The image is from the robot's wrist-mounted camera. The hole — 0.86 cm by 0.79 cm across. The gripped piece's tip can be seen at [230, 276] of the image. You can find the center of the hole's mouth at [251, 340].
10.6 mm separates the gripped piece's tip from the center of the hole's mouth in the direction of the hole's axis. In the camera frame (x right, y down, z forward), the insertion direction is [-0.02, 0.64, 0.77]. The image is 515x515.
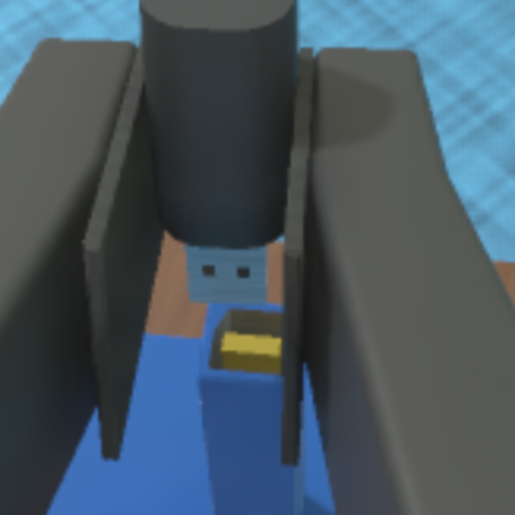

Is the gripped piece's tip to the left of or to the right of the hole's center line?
left

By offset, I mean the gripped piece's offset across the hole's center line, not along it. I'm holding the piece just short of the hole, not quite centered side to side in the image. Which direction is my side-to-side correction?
Rightward.

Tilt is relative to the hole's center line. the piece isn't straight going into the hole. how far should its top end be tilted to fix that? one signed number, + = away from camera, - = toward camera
-5°

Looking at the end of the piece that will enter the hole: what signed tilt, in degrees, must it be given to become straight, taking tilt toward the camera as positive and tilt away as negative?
-5°

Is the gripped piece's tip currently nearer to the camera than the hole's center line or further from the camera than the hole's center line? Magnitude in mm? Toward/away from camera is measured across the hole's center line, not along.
2 mm further
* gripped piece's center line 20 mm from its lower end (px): [225, 150]
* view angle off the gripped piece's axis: 37°
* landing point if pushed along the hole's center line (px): [234, 327]
